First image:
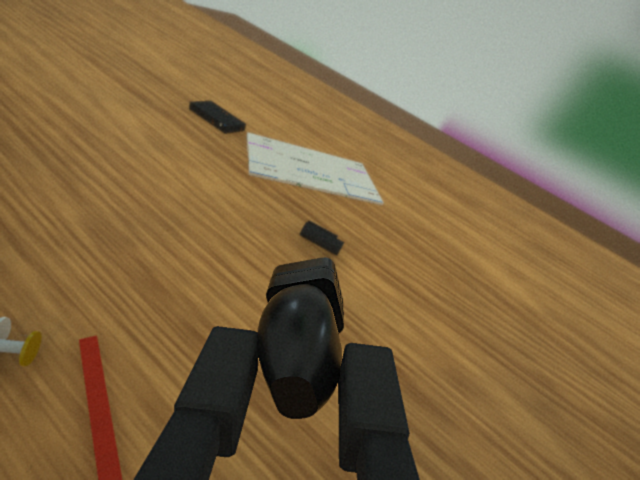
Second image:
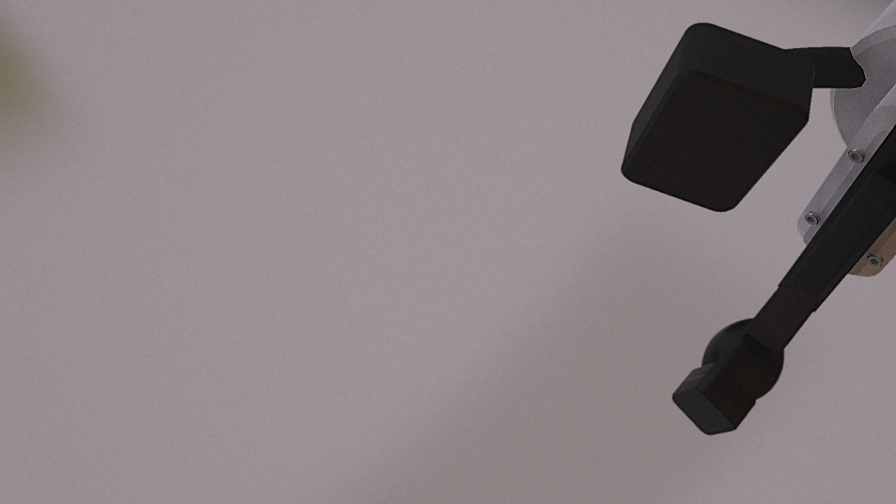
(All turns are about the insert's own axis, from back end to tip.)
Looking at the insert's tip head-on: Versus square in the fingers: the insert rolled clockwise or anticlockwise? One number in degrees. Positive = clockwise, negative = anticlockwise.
20
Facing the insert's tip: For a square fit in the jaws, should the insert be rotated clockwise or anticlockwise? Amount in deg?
anticlockwise, 20°
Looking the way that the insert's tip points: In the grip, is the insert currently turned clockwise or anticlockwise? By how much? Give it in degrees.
anticlockwise, 20°
